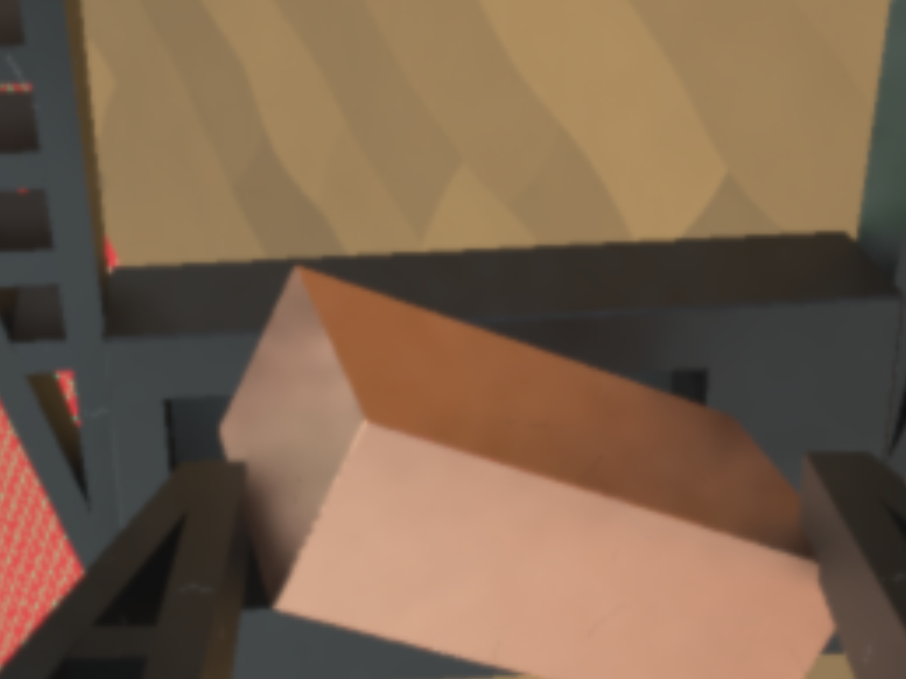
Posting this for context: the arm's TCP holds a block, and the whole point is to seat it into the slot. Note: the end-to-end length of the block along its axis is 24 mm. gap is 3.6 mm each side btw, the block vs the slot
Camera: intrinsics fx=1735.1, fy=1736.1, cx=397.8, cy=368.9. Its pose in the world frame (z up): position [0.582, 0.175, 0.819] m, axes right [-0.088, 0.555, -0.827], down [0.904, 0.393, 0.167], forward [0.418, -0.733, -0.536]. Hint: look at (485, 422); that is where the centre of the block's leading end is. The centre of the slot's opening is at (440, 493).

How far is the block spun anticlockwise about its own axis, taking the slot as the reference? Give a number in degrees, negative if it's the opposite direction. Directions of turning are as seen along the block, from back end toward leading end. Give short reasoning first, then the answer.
Across its leading end, its midline runs from (446, 497) to (525, 344)
Matched to the slot, that would run from (484, 500) to (486, 340)
So it's rolled about 26° clockwise
Answer: -26

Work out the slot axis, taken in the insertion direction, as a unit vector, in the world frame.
[0.00, -0.88, -0.47]

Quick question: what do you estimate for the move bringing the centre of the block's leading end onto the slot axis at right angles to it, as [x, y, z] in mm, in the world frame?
[13.1, -0.4, 0.8]

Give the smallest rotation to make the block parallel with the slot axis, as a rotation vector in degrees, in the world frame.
[8, -1, 1]

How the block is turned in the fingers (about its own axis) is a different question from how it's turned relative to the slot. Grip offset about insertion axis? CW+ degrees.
+27°

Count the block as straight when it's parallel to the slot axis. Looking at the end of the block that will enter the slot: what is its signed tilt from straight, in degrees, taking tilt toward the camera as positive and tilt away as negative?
4°

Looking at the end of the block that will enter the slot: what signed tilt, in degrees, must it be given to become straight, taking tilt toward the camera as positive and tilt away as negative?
-4°

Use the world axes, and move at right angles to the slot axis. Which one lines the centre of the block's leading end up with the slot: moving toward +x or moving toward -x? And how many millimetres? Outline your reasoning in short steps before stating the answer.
Move to the right ≈ -5.2 mm, along [-0.33, 0.45, -0.83]
Move further from the camera ≈ 12.1 mm, along [0.94, 0.16, -0.29]
x: -5.2 × -0.33 + 12.1 × 0.94 = 13.1 mm
Answer: +x, 13.1 mm

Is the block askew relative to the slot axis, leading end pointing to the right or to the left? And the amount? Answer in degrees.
Left, 7°

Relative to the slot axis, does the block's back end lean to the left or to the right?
Right

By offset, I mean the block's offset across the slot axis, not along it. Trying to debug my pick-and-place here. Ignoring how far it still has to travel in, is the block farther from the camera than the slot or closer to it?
Closer

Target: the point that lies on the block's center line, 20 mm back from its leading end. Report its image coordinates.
(564, 559)

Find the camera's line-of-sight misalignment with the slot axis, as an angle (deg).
30°

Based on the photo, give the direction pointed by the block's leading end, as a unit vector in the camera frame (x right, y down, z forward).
[-0.23, -0.45, 0.86]

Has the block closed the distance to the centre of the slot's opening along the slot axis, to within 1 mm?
No

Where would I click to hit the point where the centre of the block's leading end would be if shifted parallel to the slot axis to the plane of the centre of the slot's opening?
(465, 359)
